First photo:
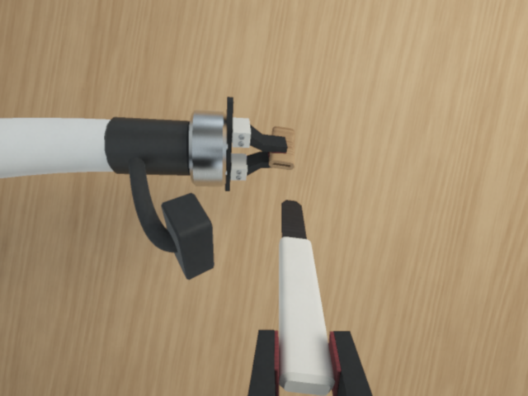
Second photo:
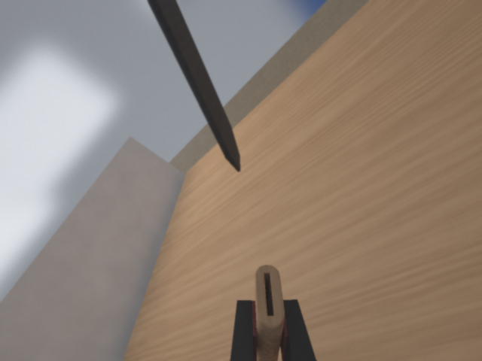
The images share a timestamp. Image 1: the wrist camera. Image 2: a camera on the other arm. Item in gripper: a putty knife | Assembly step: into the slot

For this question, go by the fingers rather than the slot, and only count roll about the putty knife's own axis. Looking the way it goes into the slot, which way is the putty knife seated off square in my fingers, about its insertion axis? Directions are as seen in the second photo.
Clockwise

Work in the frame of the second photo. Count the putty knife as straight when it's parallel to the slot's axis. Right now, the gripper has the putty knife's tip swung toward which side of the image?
Right

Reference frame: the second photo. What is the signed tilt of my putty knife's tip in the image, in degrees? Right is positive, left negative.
19°

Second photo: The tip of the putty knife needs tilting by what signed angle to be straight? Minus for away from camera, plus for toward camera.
+2°

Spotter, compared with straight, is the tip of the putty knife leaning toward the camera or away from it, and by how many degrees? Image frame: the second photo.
Away from the camera, 2°

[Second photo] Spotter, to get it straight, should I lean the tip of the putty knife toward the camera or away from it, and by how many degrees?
Toward the camera, 2°

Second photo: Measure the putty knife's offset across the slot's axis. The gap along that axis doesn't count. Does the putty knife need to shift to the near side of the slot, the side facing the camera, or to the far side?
near

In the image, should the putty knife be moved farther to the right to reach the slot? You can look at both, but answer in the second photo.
Yes

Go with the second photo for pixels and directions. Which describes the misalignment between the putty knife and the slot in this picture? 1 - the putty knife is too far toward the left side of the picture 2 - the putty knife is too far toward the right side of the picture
1
